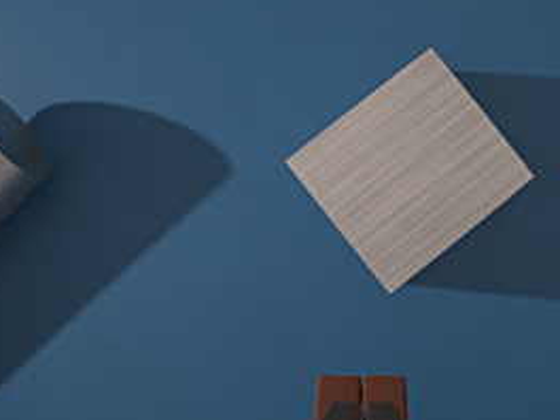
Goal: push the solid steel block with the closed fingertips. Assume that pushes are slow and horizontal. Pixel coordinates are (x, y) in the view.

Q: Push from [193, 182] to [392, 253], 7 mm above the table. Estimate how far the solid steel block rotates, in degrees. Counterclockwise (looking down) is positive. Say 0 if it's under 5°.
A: 25
